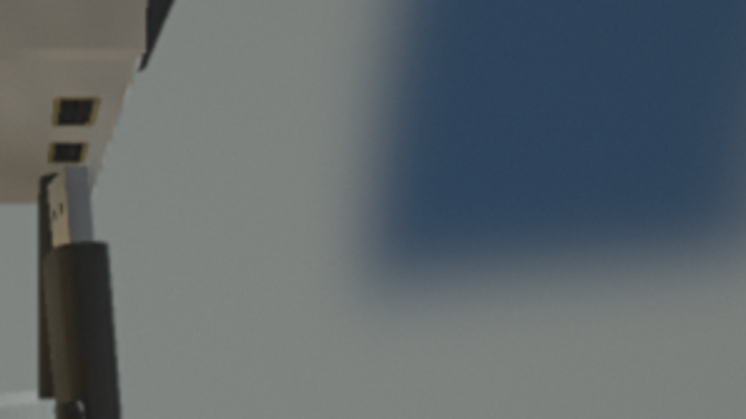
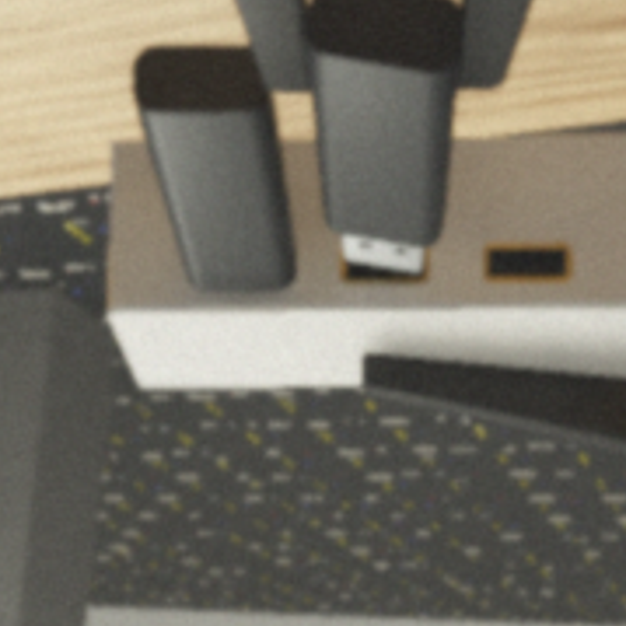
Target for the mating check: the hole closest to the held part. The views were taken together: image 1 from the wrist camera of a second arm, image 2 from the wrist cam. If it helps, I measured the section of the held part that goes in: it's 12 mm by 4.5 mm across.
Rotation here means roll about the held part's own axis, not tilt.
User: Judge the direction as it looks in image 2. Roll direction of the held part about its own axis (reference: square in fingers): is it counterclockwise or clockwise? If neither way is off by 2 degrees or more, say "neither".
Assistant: Clockwise

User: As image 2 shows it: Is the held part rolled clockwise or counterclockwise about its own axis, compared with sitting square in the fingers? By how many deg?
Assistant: Clockwise, 10 degrees
